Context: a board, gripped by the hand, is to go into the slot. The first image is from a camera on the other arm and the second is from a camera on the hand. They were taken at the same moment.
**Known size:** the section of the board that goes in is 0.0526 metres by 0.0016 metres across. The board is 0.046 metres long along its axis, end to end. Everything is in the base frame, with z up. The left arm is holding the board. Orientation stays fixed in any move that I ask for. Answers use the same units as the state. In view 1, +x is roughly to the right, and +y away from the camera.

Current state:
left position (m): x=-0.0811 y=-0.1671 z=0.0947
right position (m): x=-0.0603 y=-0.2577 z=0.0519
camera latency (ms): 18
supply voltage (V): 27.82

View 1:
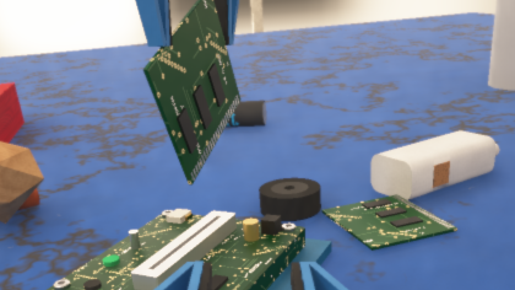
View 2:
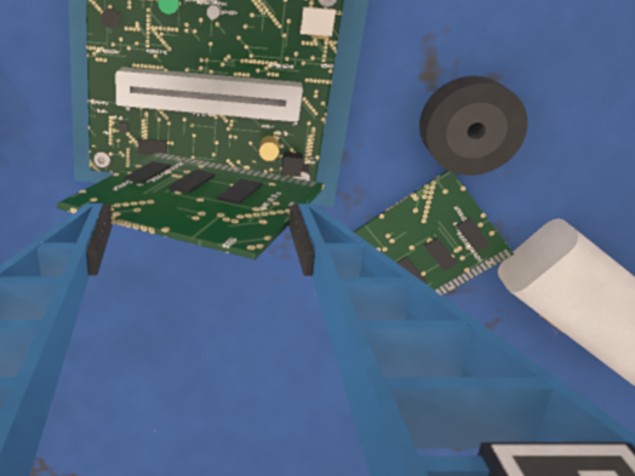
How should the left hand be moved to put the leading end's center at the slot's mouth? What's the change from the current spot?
x=-0.0148 y=-0.0077 z=-0.0379
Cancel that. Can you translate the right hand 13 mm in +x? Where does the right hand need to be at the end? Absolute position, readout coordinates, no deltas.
x=-0.0473 y=-0.2577 z=0.0519
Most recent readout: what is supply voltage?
27.82 V
